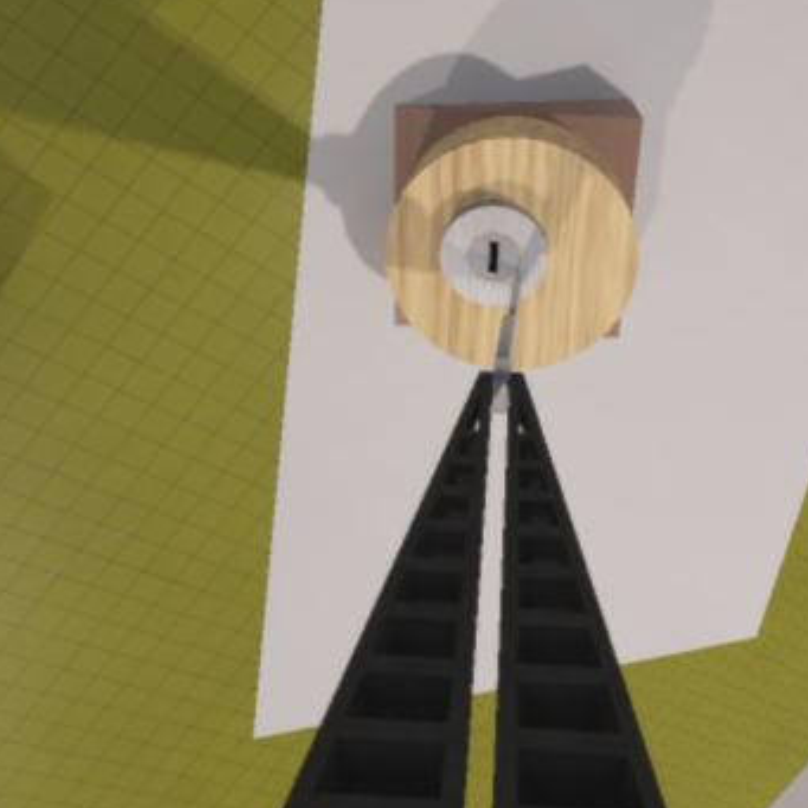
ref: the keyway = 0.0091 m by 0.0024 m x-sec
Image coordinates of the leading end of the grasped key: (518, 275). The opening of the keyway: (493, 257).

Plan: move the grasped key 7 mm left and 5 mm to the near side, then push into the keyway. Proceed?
No. Tilt the grasped key's rear end 5° right and 17° to the near side, pivoting on its tip. Then make that move, and slide it straight in.
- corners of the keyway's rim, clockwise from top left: (489, 240), (499, 241), (497, 273), (488, 272)
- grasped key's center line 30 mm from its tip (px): (504, 363)
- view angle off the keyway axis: 24°
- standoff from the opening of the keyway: 1 mm
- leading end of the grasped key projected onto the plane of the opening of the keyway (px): (518, 274)
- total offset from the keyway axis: 8 mm
